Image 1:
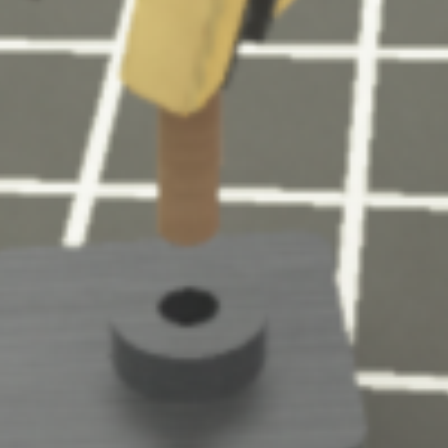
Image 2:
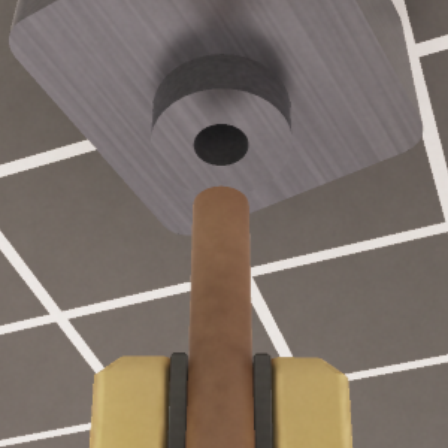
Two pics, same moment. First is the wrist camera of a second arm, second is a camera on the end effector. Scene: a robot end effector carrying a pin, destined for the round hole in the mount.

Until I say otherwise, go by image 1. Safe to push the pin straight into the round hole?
Yes. It's lined up and straight, so push it straight in.
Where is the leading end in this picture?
(187,229)
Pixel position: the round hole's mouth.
(188,306)
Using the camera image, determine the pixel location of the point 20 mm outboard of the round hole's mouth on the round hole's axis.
(189,135)
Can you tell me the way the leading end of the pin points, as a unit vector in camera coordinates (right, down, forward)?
[0.10, 0.67, 0.74]
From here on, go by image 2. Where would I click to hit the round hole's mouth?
(221,145)
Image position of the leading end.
(220,204)
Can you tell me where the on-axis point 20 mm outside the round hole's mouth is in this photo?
(220,281)
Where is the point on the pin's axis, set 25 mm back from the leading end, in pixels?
(220,405)
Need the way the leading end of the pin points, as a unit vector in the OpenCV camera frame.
[0.04, -0.76, 0.65]
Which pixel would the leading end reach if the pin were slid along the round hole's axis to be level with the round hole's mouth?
(221,144)
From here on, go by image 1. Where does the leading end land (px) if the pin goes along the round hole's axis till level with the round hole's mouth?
(187,306)
